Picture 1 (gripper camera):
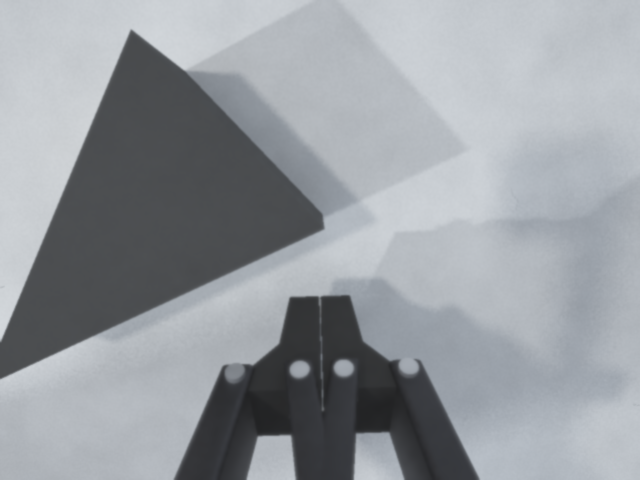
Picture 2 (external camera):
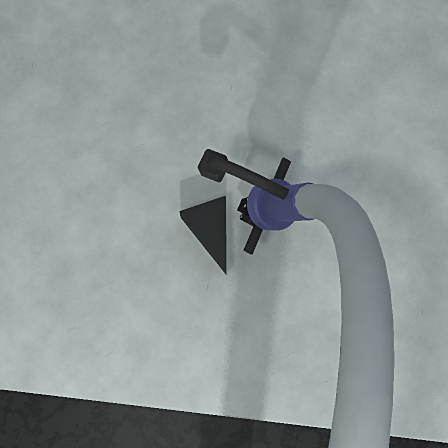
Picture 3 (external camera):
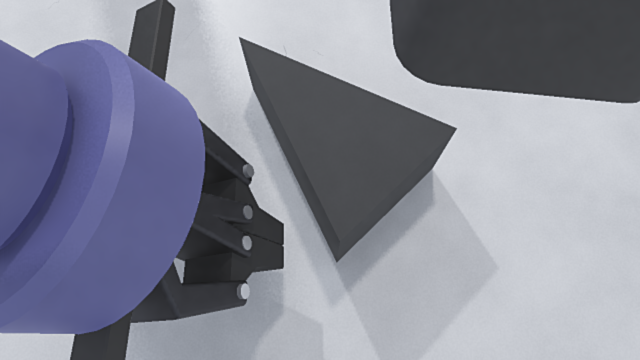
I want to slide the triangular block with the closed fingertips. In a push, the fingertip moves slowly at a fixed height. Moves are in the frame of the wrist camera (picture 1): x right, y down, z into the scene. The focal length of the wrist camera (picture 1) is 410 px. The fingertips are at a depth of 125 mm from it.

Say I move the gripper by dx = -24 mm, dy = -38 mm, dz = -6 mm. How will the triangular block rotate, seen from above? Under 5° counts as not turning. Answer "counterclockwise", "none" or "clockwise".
counterclockwise
